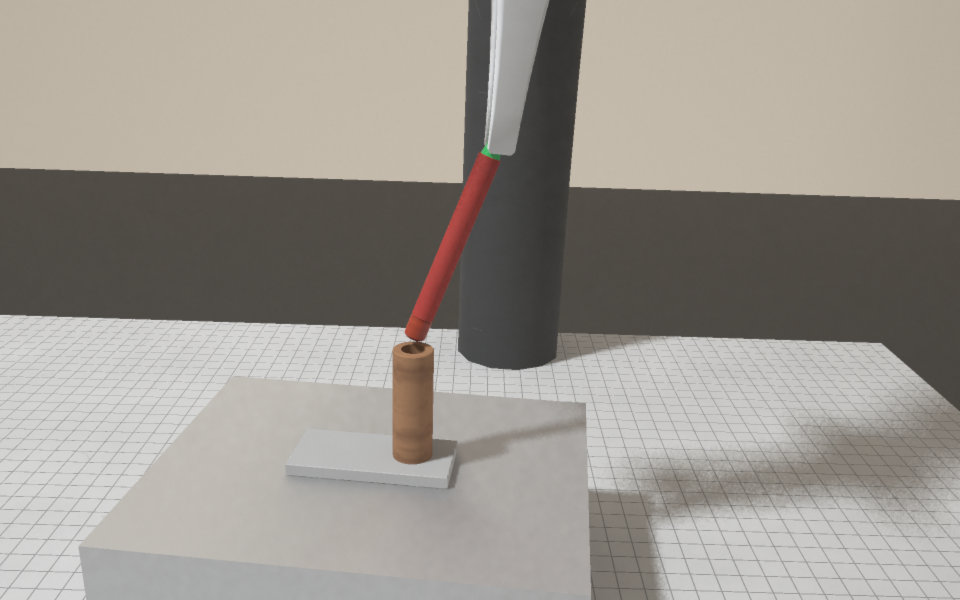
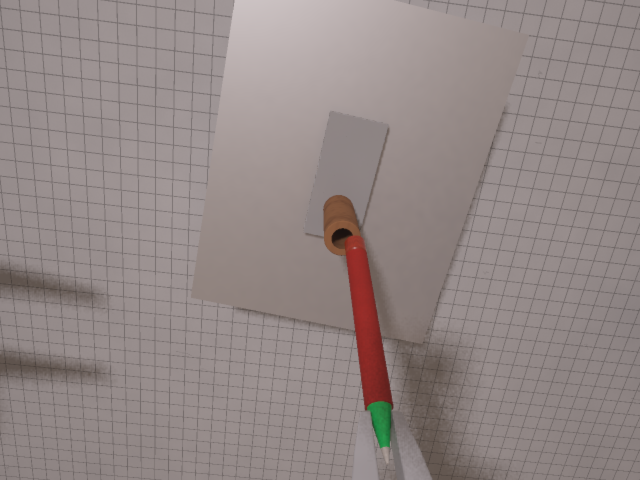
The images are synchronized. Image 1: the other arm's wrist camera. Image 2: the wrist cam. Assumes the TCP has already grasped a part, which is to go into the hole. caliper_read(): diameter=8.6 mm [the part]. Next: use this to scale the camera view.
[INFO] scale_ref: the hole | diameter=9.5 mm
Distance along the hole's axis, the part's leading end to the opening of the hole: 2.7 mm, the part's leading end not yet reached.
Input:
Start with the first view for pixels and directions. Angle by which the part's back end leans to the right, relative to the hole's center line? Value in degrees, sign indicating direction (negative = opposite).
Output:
21
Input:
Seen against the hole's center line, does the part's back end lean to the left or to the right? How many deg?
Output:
Right, 21 degrees
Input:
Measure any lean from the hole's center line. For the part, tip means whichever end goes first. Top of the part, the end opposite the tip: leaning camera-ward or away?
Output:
Away
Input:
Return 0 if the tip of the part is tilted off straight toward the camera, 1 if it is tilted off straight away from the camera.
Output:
0
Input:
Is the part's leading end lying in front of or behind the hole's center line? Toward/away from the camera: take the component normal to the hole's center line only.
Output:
Behind
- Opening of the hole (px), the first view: (413, 349)
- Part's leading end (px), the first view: (413, 337)
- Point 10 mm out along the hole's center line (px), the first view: (413, 324)
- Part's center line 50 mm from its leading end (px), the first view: (463, 219)
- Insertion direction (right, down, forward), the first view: [-0.03, 0.94, 0.34]
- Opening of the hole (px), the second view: (342, 238)
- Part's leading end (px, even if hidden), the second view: (354, 241)
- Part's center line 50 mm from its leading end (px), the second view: (368, 338)
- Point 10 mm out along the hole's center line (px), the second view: (343, 246)
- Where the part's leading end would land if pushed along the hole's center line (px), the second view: (354, 239)
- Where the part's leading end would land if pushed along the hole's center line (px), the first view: (413, 344)
